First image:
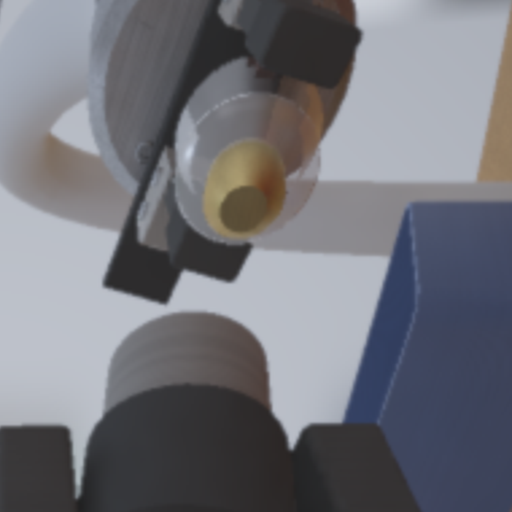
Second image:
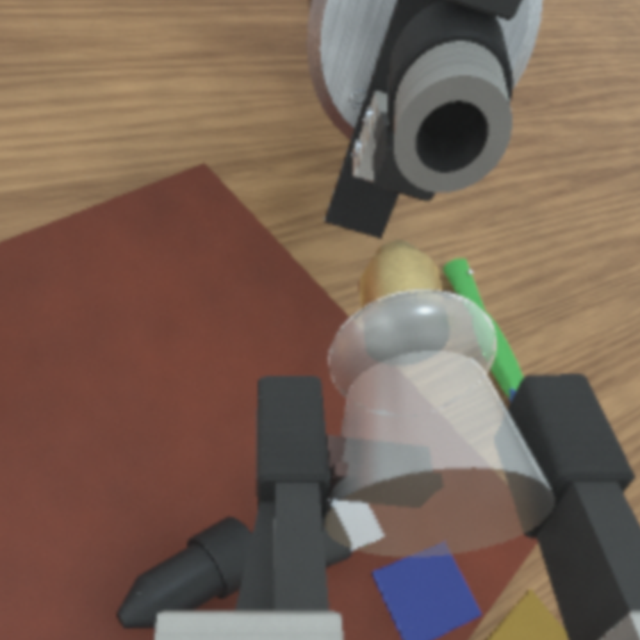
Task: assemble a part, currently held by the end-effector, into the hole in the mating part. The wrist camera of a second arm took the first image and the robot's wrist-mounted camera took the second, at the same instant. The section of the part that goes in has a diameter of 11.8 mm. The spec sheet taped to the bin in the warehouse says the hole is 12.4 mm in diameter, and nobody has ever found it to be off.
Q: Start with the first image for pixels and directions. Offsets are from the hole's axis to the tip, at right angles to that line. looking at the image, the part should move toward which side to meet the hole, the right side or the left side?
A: the left side
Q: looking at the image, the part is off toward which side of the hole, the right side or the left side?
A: the right side
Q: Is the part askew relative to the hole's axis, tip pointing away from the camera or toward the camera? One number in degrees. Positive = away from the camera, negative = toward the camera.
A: -11.2
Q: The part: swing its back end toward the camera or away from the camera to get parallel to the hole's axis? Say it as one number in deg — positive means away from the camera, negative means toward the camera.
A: -11.2
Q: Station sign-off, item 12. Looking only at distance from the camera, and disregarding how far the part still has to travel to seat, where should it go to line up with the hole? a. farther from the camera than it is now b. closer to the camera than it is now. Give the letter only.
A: a
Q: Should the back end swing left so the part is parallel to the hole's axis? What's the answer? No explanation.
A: Yes
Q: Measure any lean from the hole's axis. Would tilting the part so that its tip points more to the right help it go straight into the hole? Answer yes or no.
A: yes
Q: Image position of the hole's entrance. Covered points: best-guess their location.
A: x=185, y=377
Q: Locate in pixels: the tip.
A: x=243, y=209
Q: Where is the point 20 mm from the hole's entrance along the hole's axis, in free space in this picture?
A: x=187, y=290
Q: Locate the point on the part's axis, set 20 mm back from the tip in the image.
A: x=244, y=172
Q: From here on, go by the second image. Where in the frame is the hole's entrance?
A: x=451, y=138
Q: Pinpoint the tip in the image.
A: x=394, y=257
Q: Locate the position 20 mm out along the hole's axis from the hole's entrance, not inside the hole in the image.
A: x=456, y=198
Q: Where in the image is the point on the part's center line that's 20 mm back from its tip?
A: x=410, y=358
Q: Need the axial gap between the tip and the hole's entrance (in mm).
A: 30.2 mm
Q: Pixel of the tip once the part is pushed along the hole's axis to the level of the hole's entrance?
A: x=397, y=160
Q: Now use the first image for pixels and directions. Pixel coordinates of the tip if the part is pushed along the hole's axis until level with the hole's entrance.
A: x=251, y=334
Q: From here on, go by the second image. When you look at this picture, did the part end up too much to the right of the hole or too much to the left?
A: left
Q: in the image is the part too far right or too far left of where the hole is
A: too far left
